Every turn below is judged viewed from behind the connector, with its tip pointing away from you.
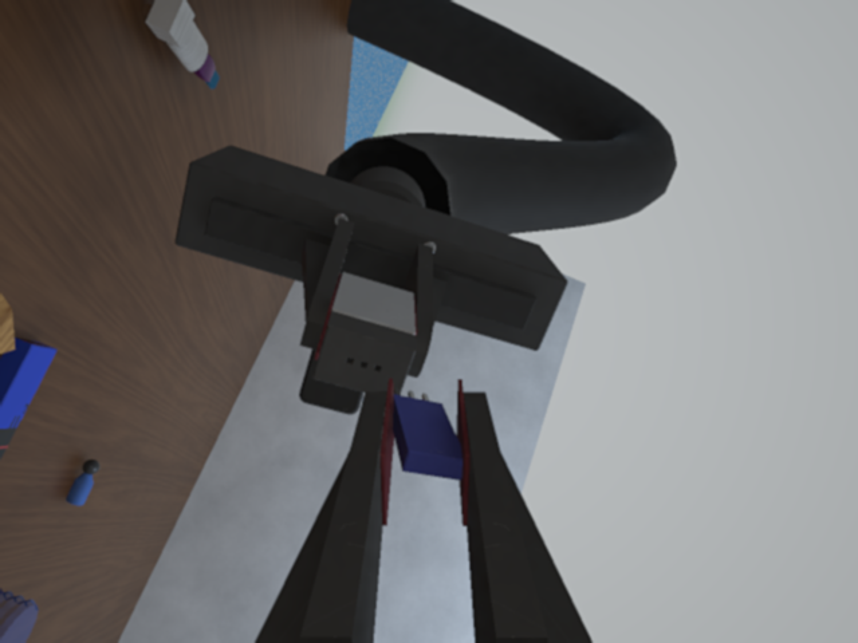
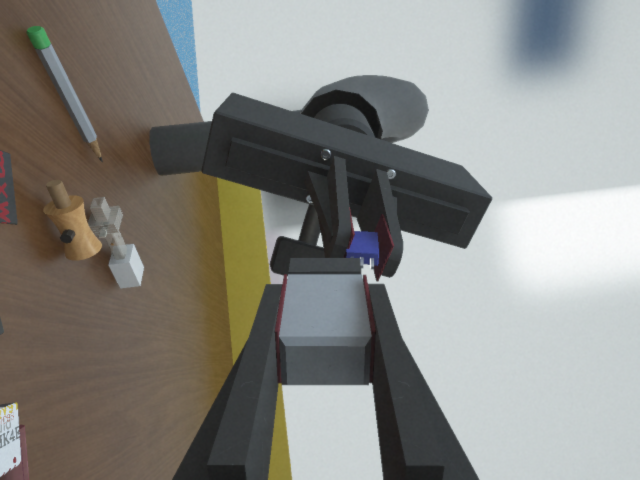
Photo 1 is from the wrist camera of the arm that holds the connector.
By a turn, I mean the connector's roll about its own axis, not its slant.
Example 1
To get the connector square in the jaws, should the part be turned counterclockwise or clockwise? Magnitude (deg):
counterclockwise, 15°
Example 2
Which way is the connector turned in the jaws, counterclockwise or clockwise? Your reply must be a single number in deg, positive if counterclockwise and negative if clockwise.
-15
